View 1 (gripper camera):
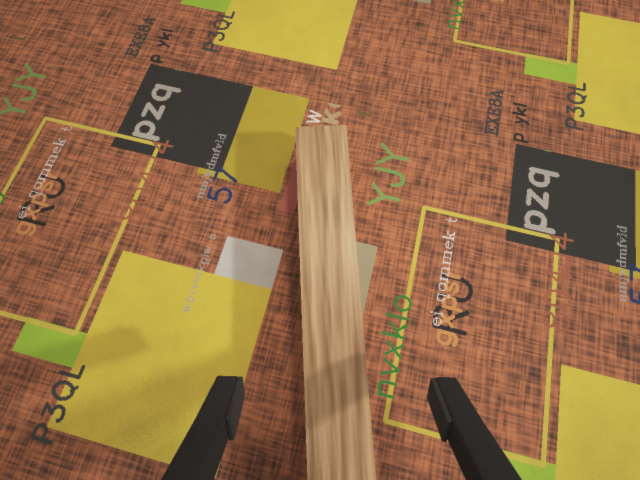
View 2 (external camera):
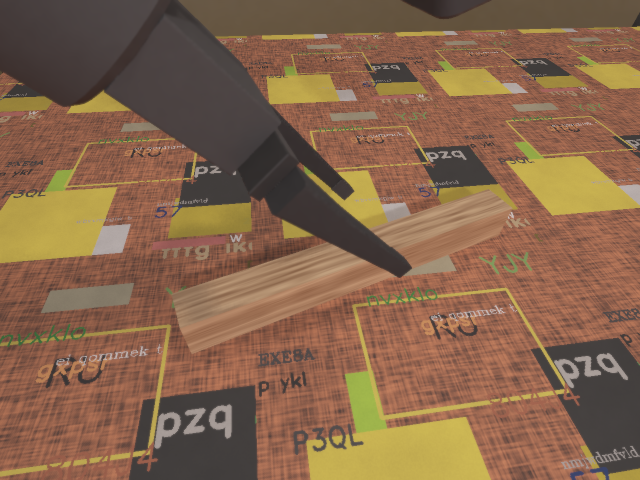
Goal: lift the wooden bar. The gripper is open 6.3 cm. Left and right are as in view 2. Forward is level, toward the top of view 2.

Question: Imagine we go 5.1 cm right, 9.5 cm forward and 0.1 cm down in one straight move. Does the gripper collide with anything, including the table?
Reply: No
